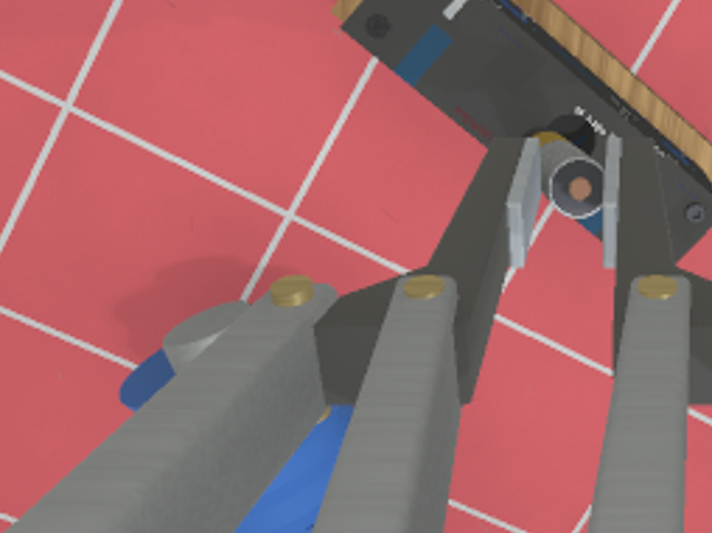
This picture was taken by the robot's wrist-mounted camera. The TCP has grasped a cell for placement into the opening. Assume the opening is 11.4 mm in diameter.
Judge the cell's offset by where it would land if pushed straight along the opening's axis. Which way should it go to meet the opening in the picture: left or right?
Right

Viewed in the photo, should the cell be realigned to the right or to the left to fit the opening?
Right

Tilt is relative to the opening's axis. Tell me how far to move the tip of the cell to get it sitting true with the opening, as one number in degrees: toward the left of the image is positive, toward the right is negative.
-8°

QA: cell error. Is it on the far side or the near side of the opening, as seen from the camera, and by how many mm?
Far side, 1 mm

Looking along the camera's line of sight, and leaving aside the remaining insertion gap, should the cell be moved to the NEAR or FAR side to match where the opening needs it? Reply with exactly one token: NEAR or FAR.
NEAR

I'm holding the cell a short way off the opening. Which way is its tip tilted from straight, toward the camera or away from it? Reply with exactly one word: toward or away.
away
